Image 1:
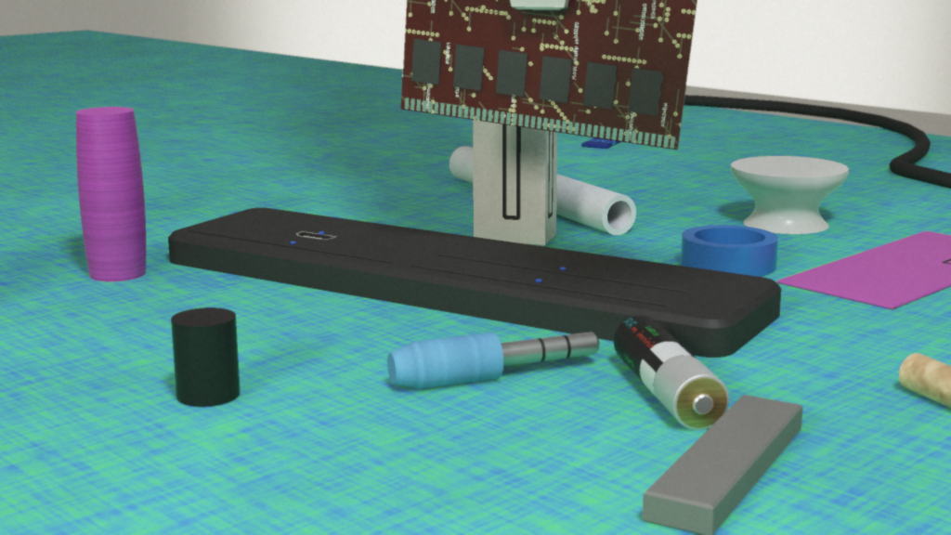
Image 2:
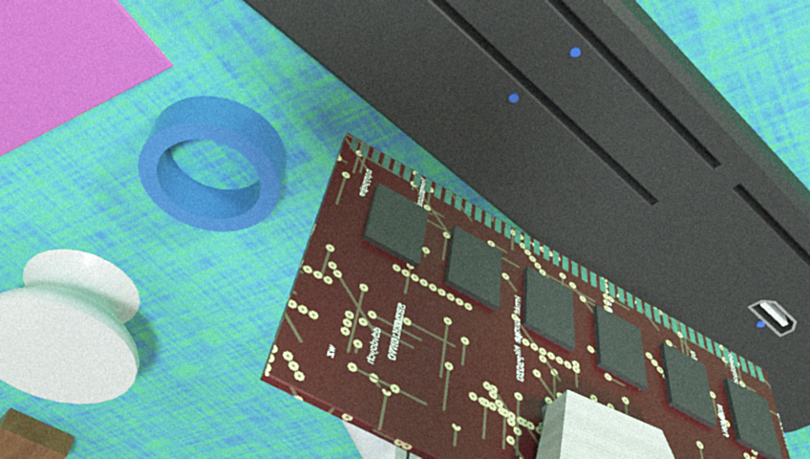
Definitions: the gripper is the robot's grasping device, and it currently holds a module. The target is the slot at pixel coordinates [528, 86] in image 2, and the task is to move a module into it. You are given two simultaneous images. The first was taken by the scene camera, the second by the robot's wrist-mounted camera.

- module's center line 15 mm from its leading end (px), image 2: (569, 319)

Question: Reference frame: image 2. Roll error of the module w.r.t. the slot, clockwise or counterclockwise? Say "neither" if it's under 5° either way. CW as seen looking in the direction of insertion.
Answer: counterclockwise

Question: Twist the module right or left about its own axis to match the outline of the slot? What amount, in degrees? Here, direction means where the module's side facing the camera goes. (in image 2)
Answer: 14° right
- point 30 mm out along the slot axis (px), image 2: (533, 179)
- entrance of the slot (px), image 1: (557, 272)

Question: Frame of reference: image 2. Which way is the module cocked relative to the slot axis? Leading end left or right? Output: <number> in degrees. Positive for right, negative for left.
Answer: 2

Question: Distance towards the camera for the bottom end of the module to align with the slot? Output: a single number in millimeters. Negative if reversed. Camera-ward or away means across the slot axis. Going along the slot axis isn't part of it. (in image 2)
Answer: 6.1

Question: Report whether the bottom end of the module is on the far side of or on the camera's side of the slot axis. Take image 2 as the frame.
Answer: far side

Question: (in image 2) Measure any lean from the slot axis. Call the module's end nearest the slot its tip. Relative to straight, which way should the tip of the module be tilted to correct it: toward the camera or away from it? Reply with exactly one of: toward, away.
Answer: toward
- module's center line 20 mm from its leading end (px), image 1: (541, 65)
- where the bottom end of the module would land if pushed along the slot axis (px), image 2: (554, 107)
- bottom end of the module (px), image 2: (567, 261)
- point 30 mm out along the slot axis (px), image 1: (558, 180)
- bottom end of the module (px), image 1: (535, 128)
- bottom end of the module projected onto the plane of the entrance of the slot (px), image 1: (534, 269)

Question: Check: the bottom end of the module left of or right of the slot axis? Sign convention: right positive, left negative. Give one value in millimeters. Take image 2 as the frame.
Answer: 5.0

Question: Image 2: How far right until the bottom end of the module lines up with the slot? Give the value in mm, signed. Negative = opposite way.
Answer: -5.0
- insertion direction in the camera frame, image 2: [0.07, -0.69, 0.72]
